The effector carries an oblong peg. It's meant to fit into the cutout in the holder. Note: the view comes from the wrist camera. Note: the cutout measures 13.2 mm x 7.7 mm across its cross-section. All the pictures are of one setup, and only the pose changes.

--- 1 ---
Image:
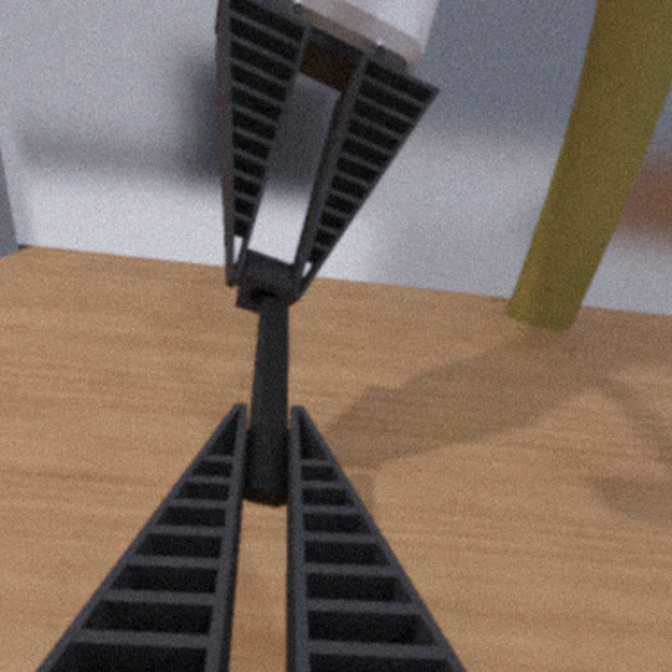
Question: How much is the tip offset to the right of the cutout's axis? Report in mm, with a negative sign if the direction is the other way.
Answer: 4.1

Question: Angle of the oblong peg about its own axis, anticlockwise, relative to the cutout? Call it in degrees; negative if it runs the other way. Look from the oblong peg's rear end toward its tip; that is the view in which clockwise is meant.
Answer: 1.8

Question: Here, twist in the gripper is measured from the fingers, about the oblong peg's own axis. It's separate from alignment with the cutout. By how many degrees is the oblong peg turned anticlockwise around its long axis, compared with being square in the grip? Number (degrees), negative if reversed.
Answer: -16.4

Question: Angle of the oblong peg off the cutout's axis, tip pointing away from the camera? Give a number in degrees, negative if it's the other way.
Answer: -3.4

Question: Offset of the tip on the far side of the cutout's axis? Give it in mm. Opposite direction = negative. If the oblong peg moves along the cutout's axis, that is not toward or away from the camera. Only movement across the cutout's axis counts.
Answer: 0.8

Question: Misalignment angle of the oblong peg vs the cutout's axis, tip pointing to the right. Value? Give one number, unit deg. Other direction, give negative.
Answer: 2.0
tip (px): [274, 305]
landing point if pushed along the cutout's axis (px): [274, 300]

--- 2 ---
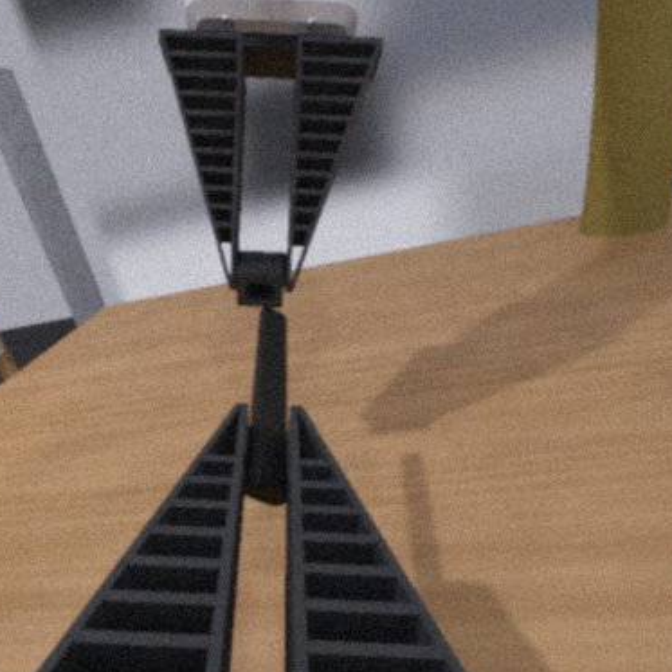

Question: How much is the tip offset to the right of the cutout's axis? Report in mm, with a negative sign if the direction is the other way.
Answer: 6.3

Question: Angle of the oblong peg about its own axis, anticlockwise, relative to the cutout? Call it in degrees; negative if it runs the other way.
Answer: -28.8

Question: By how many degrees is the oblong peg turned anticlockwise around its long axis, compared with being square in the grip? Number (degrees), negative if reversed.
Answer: -28.8

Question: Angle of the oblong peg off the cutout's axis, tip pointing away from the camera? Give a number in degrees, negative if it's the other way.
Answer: 0.0

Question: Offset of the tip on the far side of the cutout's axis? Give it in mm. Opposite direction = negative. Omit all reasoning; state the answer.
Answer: 1.9

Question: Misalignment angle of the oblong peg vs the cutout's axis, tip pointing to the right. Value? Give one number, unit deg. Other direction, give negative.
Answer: 0.0
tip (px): [273, 316]
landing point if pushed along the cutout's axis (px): [274, 296]

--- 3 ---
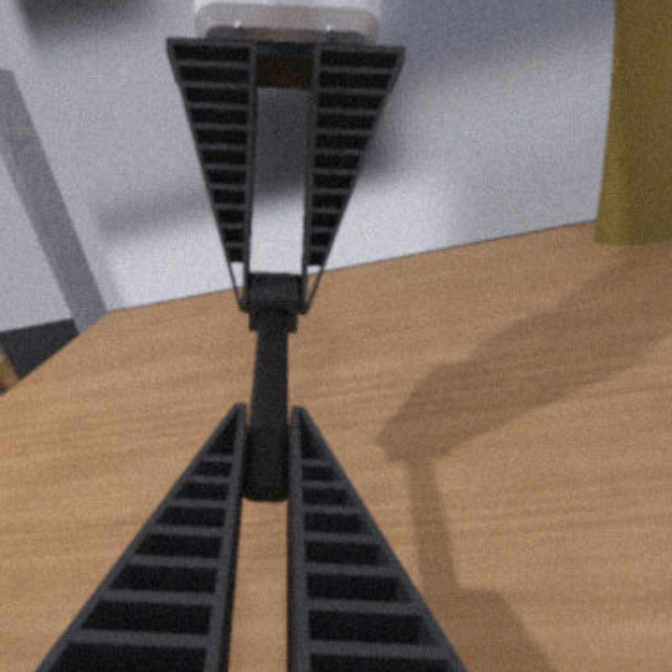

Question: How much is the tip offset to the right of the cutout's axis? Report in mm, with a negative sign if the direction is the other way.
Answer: 0.0

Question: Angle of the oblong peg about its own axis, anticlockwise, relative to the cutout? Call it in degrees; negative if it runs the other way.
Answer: 0.0

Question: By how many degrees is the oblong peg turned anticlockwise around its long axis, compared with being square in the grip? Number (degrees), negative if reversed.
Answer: 0.0

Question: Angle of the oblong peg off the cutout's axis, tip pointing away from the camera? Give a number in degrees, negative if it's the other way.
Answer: 0.0

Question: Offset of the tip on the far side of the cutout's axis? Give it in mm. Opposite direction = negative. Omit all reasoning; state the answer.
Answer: 0.0

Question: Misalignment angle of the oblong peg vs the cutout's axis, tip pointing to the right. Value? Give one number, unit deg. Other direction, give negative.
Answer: 0.0
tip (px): [273, 316]
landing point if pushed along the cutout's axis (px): [273, 316]

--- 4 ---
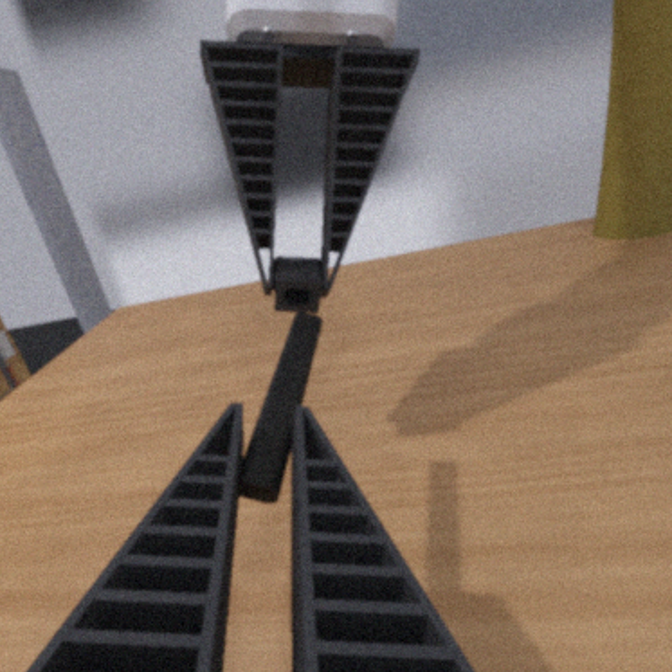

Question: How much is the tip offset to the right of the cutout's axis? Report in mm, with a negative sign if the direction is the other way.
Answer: 3.8

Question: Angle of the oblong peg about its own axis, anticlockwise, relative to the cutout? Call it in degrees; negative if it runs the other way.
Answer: -5.9

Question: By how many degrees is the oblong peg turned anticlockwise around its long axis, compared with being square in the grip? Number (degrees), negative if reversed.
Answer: -5.9

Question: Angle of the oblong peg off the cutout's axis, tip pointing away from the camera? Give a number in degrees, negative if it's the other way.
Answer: 1.8

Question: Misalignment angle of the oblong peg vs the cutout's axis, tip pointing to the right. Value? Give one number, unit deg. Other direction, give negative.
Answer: 10.1
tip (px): [308, 320]
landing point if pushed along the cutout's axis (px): [306, 296]

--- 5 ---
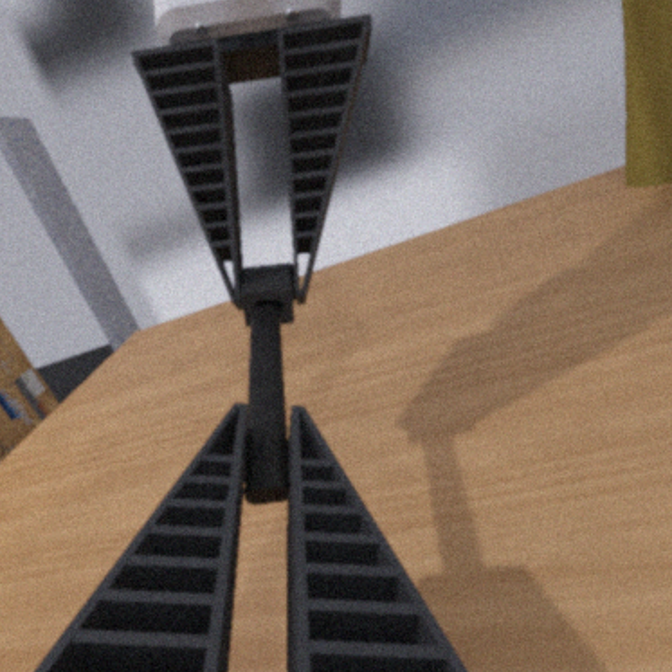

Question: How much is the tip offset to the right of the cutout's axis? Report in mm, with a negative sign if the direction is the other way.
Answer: -1.0

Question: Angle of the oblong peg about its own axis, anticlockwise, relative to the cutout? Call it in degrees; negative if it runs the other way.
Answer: 5.5

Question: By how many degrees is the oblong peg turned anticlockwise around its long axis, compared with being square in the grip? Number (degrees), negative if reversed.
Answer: 13.9

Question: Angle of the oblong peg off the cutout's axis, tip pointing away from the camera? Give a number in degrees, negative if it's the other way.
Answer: -1.2

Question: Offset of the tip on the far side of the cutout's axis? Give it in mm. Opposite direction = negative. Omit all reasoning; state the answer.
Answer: 1.4

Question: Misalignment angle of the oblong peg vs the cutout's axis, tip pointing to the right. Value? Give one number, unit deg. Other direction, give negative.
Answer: -2.4
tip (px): [265, 312]
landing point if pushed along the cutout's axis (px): [265, 312]

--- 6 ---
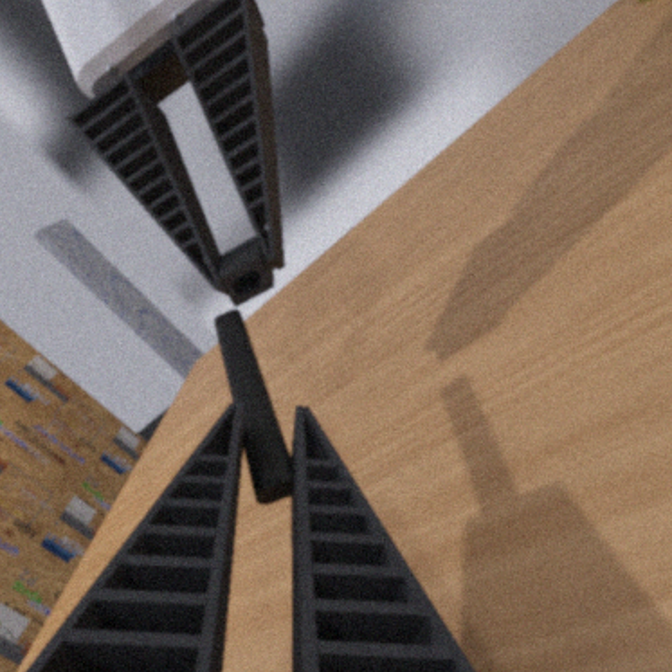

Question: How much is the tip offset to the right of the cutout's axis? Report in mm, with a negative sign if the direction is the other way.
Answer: -6.4

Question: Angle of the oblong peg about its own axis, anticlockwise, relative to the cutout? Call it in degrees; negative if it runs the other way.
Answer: -9.2

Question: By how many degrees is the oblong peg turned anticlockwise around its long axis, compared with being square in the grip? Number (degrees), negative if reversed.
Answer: 21.2

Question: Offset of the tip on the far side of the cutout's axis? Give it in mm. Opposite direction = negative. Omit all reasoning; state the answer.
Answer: 7.6

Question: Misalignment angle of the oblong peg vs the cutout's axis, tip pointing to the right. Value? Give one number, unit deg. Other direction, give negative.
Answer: -10.7
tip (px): [227, 318]
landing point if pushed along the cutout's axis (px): [230, 298]

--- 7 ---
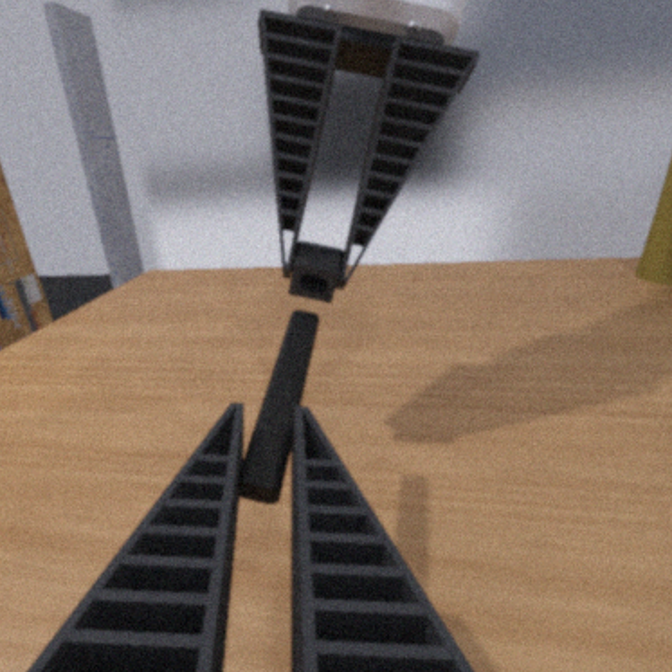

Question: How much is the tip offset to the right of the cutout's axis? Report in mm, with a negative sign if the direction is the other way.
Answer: -0.3

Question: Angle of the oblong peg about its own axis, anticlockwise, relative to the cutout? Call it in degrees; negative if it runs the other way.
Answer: 1.5

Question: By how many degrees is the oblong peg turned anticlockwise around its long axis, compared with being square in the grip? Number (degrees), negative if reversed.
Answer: -5.0

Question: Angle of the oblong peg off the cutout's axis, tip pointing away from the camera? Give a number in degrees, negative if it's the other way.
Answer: 0.6

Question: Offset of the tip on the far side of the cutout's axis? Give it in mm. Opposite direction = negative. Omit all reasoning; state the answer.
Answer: 2.6

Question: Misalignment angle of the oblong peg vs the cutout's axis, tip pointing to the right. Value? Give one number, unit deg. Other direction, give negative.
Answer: 1.7
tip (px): [305, 318]
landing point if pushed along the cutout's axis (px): [311, 289]

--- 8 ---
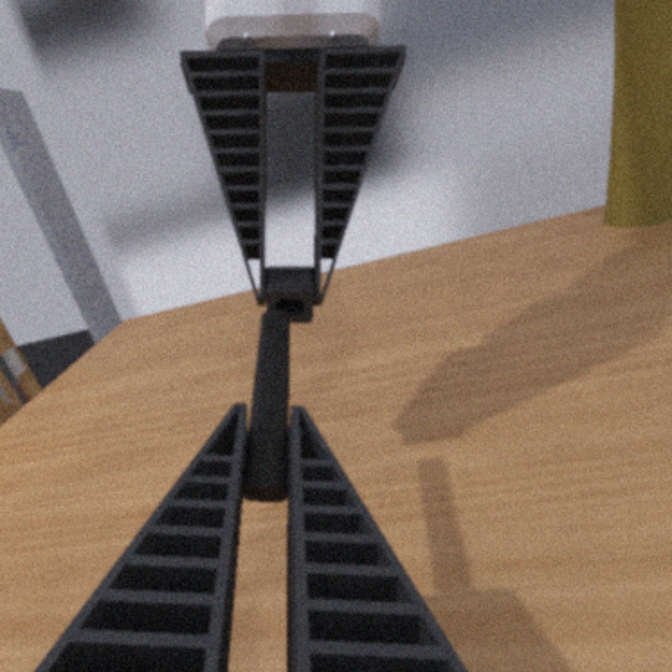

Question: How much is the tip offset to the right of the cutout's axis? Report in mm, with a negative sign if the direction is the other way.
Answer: -5.7

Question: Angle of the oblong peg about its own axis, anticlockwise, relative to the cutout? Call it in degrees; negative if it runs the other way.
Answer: -2.9

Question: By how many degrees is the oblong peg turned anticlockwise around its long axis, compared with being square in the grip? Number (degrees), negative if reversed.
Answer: 0.0

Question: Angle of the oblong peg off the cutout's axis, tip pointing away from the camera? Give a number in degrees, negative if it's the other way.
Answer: 0.1

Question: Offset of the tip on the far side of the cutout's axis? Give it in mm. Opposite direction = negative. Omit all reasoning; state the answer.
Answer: -1.6

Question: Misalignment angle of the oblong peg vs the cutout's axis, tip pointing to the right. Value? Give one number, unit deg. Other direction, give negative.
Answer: 0.7
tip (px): [275, 317]
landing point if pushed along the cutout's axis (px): [276, 304]
